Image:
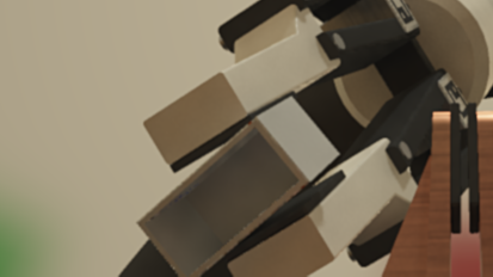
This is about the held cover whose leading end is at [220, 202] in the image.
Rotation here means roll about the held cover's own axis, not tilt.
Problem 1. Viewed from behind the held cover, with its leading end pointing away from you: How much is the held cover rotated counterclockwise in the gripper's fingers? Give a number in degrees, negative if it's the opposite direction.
-9
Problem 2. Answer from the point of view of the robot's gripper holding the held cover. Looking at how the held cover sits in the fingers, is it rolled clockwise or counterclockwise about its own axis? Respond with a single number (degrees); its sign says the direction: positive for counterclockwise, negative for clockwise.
-9
